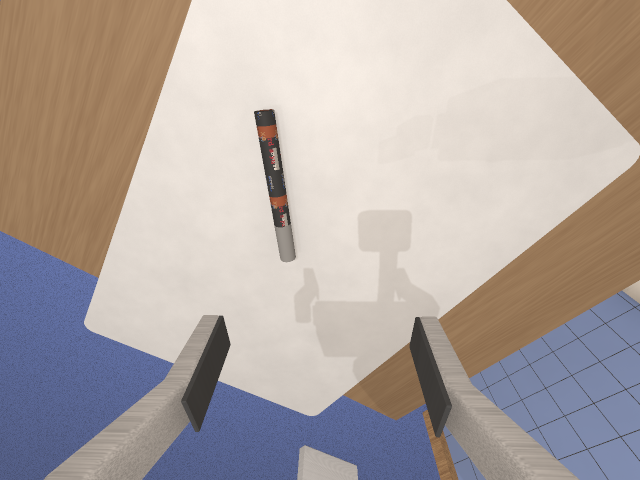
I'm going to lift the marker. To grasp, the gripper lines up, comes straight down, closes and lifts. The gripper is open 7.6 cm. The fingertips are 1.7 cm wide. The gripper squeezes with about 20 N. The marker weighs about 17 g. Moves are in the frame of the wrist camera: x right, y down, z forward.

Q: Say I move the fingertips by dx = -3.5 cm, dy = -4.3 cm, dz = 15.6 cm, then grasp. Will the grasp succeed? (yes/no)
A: no

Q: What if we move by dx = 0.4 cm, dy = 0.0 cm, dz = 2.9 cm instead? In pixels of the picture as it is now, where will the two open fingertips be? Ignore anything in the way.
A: [252, 312] and [400, 313]

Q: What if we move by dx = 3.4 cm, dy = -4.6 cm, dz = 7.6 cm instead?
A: [313, 227] and [426, 227]

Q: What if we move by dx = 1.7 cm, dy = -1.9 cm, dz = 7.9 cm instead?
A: [289, 266] and [400, 266]

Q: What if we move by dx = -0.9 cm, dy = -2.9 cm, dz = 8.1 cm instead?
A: [252, 251] and [361, 251]

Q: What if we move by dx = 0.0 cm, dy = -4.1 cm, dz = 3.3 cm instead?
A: [247, 234] and [391, 233]

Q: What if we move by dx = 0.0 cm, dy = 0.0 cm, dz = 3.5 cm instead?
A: [248, 309] and [390, 310]

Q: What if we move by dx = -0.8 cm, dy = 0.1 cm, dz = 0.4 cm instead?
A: [211, 329] and [389, 330]
